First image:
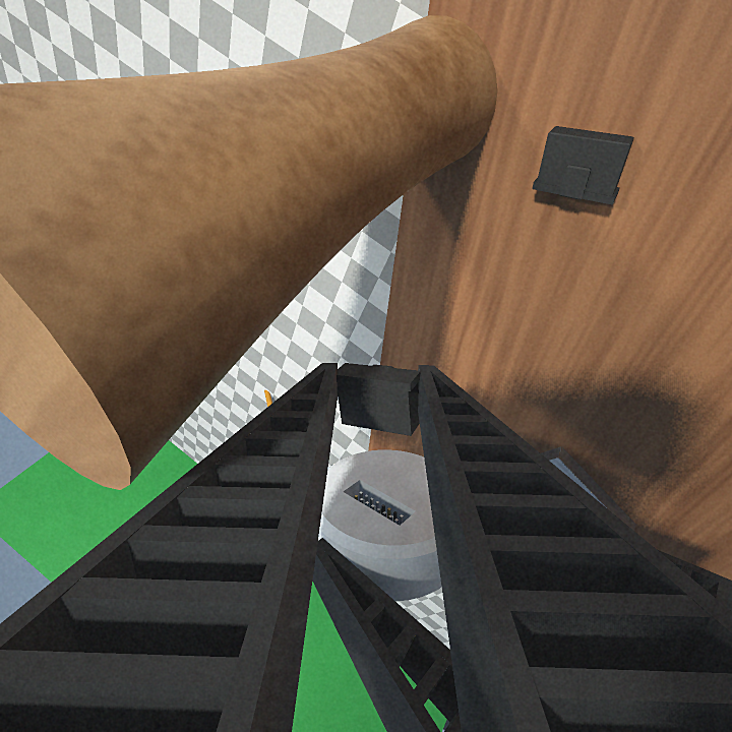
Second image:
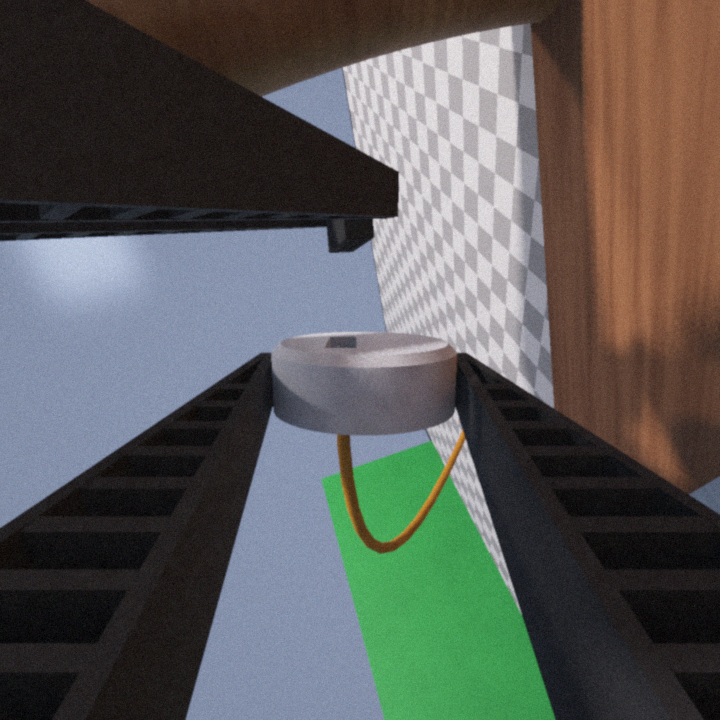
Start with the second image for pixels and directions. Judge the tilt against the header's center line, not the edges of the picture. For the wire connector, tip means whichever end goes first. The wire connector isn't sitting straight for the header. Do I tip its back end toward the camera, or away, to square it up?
Toward
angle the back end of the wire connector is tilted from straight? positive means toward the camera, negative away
-5°
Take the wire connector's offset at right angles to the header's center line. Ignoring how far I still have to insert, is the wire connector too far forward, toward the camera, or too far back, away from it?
It's too far back.
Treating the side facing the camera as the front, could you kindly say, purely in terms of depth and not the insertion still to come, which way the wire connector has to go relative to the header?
Toward the front
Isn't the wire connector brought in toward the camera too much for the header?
No
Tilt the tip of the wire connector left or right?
Left
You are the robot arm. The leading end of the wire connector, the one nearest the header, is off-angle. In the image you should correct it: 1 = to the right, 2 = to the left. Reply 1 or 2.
2
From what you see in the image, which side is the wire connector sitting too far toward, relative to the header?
The right
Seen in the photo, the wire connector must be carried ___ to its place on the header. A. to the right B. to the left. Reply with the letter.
B
